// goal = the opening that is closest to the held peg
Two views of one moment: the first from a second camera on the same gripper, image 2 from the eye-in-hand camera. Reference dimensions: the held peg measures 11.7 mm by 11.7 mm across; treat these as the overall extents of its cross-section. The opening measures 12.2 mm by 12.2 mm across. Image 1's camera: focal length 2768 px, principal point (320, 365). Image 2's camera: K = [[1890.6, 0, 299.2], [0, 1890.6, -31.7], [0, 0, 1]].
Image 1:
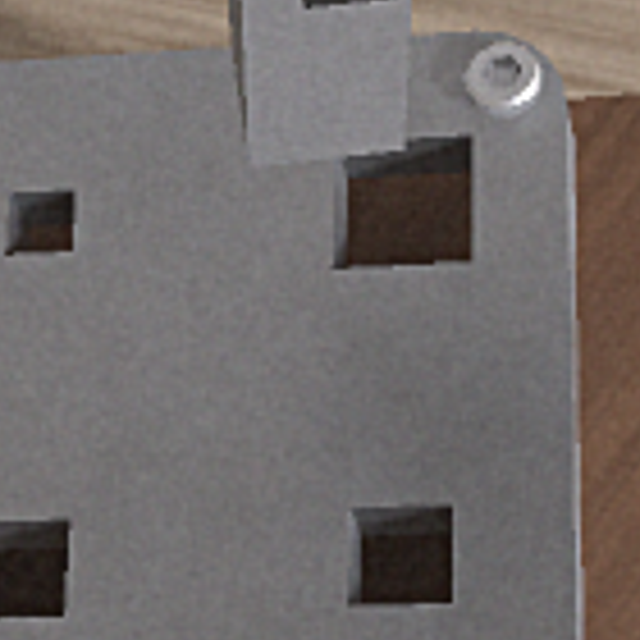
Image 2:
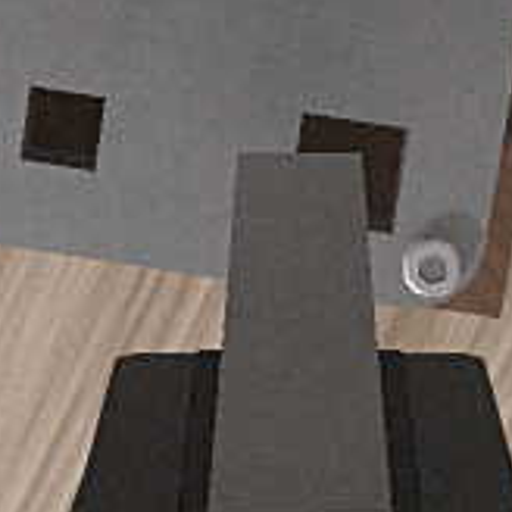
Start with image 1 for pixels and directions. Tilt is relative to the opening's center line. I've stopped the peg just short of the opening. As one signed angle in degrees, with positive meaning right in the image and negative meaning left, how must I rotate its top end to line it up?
-10°

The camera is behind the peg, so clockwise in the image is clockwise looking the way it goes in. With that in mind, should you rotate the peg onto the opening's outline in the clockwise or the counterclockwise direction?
Rotate it in the clockwise direction.

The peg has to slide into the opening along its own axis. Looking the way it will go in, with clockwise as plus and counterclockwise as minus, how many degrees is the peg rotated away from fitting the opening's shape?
-9°

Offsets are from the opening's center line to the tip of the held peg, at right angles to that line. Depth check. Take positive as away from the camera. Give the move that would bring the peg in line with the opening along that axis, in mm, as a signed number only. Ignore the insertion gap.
+4.7

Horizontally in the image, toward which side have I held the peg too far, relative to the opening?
The left.

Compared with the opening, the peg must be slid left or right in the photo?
Right
